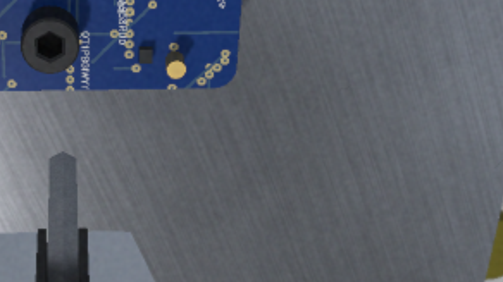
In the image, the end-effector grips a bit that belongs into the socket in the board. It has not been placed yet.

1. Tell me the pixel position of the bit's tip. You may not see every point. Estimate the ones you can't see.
[63, 164]
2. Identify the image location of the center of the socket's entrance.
[50, 47]
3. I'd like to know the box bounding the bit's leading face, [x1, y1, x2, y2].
[49, 151, 76, 177]
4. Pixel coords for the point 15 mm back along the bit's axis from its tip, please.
[63, 219]
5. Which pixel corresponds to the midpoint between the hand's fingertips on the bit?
[62, 251]
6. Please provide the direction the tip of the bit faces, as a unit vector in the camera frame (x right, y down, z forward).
[0.00, -0.56, 0.83]
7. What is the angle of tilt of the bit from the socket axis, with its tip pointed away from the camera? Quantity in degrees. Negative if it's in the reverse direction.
0.0
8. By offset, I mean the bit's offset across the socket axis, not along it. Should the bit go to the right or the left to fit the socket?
It should go to the left.
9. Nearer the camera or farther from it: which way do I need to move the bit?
Farther from it.
